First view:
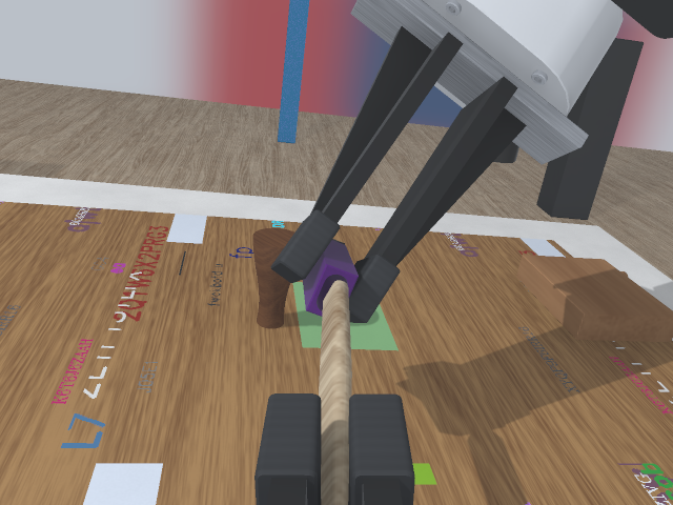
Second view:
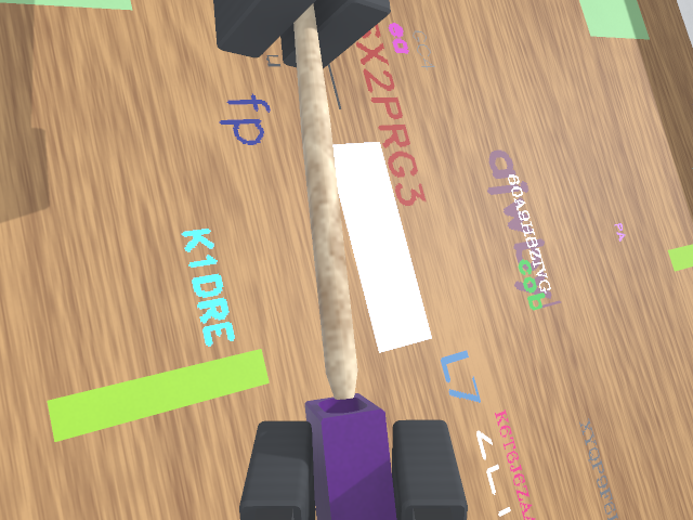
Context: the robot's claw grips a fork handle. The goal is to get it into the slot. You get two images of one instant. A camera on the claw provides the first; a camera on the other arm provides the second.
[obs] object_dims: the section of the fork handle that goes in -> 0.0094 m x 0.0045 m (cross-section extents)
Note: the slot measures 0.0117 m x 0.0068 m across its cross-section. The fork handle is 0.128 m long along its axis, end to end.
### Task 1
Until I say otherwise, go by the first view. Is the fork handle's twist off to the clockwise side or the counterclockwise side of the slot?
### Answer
clockwise

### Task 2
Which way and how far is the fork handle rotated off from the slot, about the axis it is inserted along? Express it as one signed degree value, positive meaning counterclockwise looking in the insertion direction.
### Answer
-5°

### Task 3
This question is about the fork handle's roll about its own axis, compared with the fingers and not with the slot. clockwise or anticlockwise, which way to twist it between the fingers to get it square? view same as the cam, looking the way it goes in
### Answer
anticlockwise

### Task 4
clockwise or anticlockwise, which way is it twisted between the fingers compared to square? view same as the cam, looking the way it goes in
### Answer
clockwise

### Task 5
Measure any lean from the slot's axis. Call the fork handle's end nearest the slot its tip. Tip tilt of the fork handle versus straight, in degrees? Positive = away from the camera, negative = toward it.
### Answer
-6°

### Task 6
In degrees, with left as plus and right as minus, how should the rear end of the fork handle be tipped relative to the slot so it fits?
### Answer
-7°

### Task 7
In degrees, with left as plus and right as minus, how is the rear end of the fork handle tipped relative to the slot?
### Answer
+7°

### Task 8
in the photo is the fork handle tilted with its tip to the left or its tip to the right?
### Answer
right

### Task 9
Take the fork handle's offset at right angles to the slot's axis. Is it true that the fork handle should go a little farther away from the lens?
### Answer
Yes

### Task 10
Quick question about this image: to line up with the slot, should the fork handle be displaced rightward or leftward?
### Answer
It should be displaced leftward.
